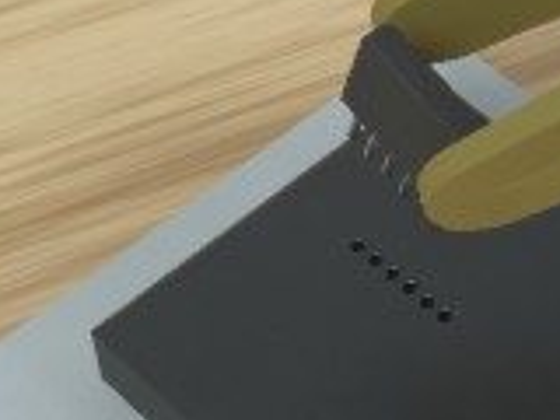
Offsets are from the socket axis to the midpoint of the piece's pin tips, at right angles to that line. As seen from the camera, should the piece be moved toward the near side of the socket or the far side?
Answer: far
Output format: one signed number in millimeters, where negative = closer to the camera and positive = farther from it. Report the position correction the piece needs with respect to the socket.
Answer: 4
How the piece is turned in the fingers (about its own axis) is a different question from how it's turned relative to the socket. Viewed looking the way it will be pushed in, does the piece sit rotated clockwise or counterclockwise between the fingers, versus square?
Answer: counterclockwise
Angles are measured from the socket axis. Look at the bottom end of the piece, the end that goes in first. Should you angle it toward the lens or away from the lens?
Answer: toward
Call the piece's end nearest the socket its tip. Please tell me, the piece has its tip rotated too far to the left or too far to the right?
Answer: Too far to the left.
